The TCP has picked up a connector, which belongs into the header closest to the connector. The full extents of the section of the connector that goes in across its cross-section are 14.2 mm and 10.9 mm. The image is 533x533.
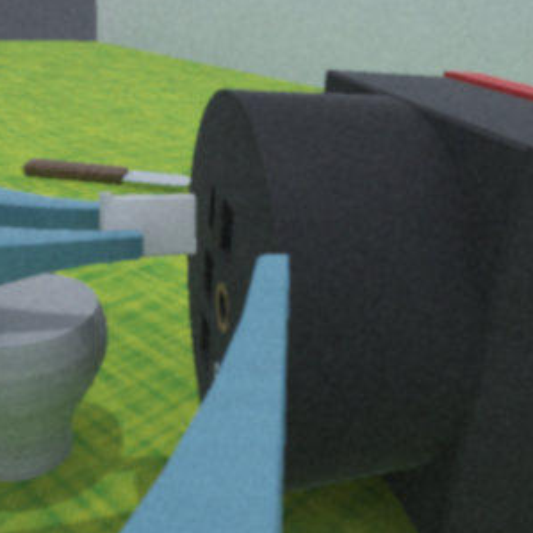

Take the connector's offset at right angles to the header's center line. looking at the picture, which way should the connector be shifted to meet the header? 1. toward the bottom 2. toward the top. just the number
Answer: 1

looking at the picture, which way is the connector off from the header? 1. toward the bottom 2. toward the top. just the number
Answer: 2

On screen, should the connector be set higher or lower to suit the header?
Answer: lower

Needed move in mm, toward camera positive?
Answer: 3.5 mm

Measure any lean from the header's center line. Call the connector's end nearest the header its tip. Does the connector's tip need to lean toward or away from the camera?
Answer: It needs to lean toward the camera.

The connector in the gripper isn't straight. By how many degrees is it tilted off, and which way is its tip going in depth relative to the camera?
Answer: 3°, tip away from the camera
